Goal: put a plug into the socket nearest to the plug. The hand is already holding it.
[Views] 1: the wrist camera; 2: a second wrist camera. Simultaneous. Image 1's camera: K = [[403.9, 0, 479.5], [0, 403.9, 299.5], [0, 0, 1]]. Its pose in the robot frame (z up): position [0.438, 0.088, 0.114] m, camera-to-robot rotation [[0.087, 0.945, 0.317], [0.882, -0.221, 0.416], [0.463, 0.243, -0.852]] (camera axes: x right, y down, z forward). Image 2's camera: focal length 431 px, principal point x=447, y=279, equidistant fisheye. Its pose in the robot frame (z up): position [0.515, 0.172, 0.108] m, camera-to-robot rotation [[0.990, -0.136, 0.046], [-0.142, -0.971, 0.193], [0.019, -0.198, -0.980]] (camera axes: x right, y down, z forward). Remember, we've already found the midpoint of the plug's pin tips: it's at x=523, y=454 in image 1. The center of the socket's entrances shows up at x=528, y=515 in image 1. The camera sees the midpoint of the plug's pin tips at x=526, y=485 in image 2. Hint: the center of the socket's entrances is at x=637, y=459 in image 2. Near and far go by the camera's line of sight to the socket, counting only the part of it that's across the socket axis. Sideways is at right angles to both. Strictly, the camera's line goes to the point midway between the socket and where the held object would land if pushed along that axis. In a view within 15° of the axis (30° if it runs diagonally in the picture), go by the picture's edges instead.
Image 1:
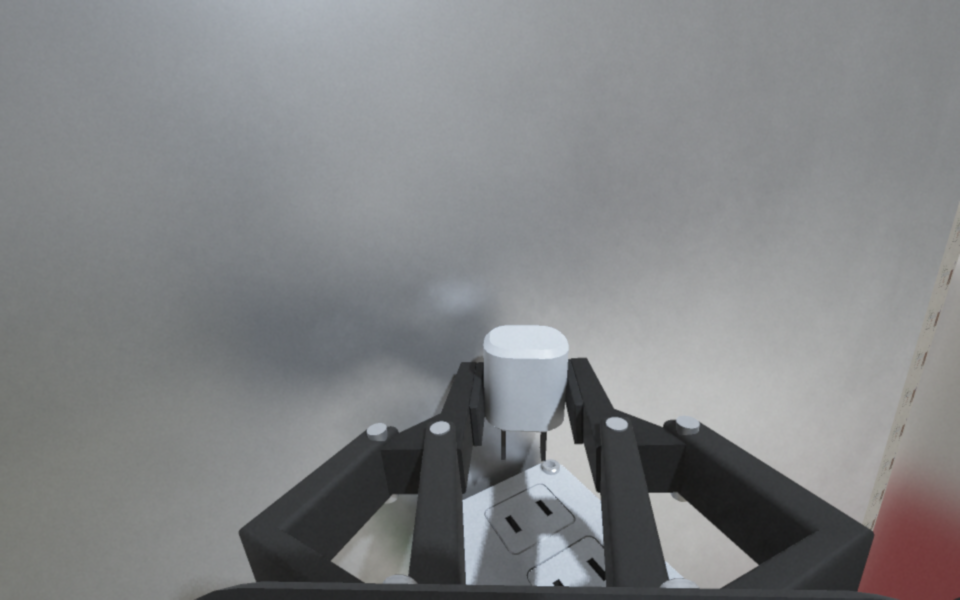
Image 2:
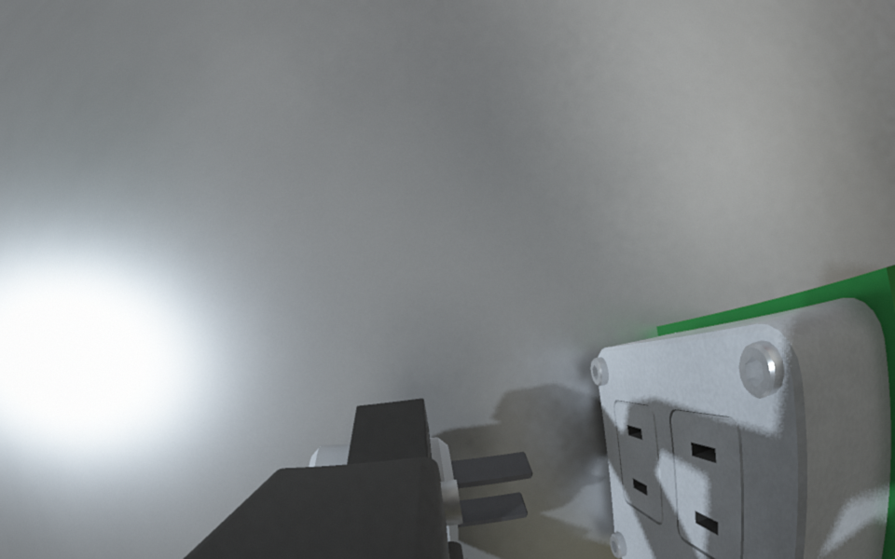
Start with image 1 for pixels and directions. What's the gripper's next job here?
Tilt the plug's tail end 4.0° to the left, pivoting on its leading end. Roll it 32.0° anticlockwise, as seen from its tail end. Move the plug 0.7 mm to the right and 1.0 mm toward the viewer. Then slide it straight in.

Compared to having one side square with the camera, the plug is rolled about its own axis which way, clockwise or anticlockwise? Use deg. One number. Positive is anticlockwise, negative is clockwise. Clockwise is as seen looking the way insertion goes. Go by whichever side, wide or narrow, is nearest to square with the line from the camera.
2.4
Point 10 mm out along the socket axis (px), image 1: x=527, y=492
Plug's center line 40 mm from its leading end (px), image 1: x=525, y=344
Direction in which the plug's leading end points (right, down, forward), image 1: [0.02, 0.94, 0.34]
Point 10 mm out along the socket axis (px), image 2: x=595, y=471
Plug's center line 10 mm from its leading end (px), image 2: x=478, y=492
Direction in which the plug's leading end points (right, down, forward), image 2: [0.99, -0.08, 0.09]
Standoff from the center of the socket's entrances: 24.7 mm
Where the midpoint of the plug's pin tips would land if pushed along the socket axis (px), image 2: x=635, y=459
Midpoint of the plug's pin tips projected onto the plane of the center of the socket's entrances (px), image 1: x=526, y=513
